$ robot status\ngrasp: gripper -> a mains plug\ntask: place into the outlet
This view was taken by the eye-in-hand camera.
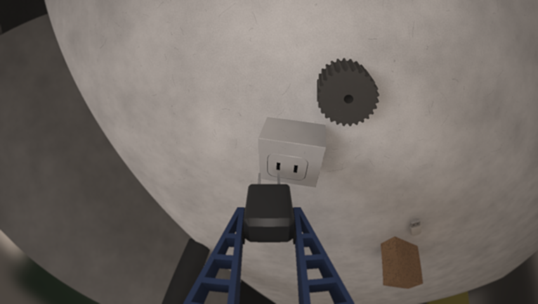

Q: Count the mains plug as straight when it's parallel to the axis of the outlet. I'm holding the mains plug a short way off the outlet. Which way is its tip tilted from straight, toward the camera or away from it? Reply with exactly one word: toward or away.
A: away
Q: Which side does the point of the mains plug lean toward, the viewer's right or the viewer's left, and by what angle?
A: The viewer's left, 9°
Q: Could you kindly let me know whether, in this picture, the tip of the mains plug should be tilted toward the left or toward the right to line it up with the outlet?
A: The tip should be tilted toward the right.
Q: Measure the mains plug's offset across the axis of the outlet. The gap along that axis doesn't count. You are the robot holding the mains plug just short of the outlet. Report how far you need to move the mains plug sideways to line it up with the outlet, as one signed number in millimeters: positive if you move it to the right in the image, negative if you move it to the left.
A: +10.8 mm
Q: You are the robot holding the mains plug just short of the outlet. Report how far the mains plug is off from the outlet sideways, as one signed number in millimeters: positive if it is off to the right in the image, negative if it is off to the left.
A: -10.8 mm
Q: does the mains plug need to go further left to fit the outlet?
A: no
